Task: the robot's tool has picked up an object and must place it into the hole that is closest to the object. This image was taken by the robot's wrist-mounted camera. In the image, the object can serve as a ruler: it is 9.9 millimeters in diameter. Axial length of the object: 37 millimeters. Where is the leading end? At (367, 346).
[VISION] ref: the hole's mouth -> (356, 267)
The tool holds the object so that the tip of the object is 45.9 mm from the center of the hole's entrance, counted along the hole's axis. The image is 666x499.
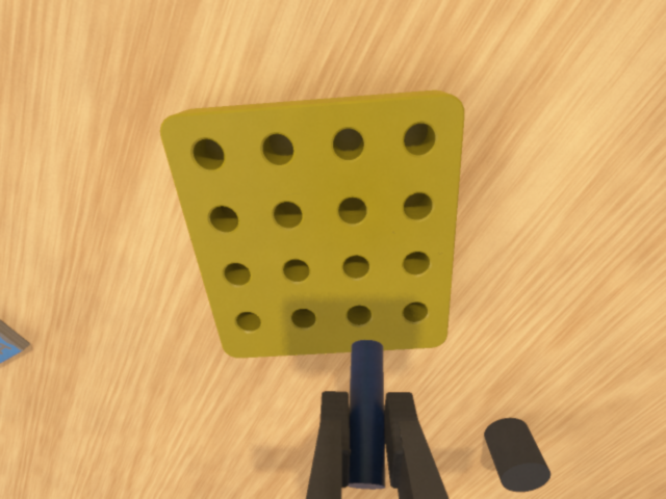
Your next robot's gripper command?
Tilt the object's back end 5° right and 23° towards the camera, pivoting on its leading end. Shift the object 1.9 mm left and 1.7 mm towards the camera. Then push it straight in.
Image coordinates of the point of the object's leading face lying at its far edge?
(368, 353)
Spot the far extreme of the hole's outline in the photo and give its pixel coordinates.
(357, 279)
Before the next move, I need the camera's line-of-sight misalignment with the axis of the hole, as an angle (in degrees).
30°
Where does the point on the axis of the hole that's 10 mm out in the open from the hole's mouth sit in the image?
(357, 280)
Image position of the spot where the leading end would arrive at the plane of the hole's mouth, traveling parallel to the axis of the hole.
(361, 271)
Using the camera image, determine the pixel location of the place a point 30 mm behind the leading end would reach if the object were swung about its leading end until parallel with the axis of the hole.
(374, 433)
